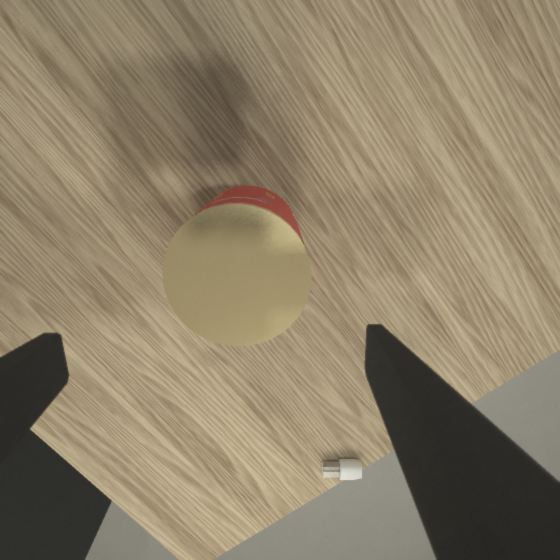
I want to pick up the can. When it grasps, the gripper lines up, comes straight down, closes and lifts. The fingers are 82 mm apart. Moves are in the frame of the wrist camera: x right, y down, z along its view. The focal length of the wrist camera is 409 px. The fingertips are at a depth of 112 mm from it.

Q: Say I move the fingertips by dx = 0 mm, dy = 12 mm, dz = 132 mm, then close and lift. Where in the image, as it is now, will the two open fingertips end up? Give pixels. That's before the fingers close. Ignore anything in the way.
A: (182, 334) and (319, 331)

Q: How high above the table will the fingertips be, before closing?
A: 81 mm

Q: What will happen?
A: A finger catches its edge, and pushes it aside.
